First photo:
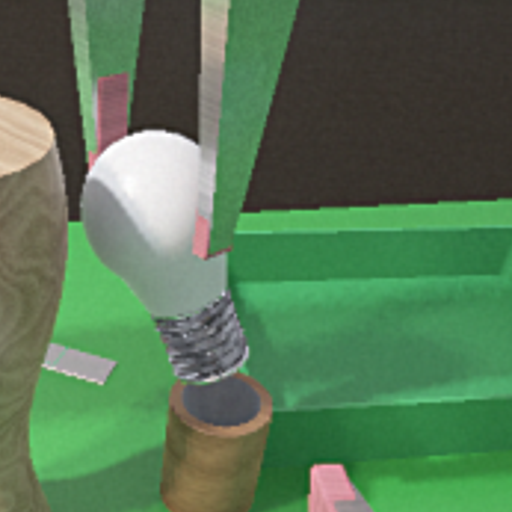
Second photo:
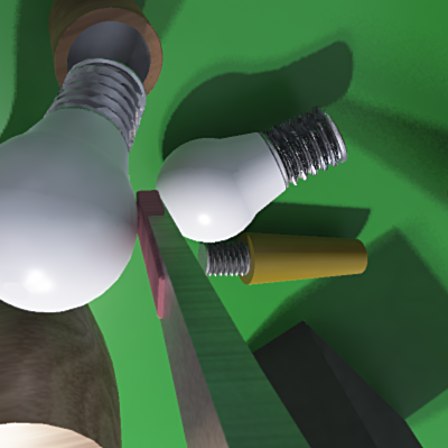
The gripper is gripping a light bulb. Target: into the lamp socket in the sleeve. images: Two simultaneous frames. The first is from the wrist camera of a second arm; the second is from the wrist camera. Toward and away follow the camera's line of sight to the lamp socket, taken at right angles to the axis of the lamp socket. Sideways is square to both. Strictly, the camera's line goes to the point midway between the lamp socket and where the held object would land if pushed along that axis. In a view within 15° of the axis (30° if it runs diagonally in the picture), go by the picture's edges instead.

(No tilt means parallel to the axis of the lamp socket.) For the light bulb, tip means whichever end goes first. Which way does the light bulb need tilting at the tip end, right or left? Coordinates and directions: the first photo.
Left
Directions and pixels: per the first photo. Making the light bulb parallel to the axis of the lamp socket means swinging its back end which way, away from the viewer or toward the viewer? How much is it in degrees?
toward, 5°
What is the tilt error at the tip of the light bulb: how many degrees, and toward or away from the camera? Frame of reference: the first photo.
5° toward the camera
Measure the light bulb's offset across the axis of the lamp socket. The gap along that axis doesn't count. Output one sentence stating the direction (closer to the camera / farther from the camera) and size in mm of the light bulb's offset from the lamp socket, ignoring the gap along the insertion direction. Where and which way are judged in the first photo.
The light bulb is 0.9 mm closer to the camera.
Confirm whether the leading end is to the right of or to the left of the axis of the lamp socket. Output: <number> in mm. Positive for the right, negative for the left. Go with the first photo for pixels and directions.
-4.6
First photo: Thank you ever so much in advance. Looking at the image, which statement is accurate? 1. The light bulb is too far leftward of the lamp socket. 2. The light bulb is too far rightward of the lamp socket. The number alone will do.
1
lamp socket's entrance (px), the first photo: (221, 399)
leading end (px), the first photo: (212, 363)
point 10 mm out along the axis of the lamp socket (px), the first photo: (225, 376)
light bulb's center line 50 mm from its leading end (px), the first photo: (159, 222)
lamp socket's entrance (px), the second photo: (108, 63)
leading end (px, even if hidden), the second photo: (106, 92)
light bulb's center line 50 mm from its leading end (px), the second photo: (53, 209)
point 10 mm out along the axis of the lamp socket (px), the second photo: (113, 74)
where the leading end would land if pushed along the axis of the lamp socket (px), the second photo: (100, 74)
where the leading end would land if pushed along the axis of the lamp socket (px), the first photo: (207, 399)
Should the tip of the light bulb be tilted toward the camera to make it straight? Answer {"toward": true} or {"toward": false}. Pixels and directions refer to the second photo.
{"toward": false}
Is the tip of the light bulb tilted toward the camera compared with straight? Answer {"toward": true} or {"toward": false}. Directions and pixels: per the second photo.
{"toward": true}
